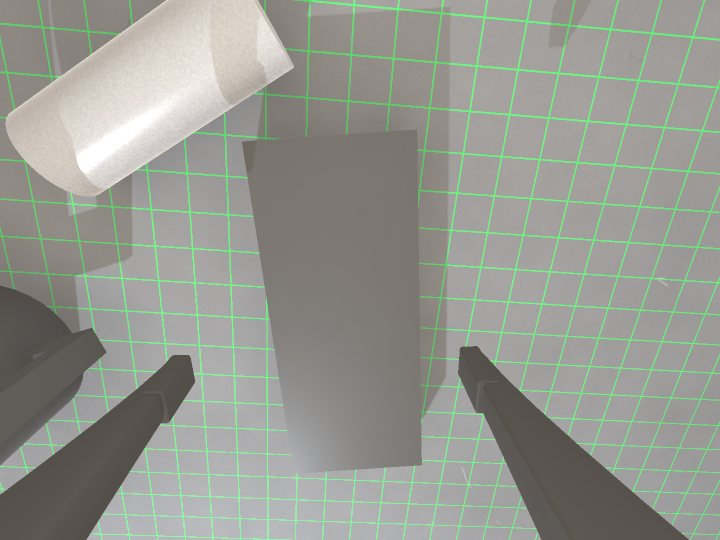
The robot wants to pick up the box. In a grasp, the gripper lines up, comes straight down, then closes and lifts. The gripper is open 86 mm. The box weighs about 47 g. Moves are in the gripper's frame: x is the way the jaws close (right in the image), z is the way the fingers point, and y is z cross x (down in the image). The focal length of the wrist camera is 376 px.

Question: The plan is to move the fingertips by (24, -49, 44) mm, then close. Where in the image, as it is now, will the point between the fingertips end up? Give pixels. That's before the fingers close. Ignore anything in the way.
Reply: (387, 192)

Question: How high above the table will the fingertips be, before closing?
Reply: 9 mm

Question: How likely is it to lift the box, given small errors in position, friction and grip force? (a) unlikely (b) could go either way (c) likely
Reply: a

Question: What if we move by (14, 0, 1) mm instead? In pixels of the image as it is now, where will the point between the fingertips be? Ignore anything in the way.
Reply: (370, 361)

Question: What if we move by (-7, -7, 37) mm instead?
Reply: (314, 299)

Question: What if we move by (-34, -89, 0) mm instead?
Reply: (169, 59)

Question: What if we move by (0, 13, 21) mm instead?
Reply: (331, 362)

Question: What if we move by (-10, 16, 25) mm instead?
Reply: (307, 364)

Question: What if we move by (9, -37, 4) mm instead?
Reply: (350, 252)

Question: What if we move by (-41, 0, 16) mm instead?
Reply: (215, 342)

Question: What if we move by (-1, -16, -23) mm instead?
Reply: (315, 362)
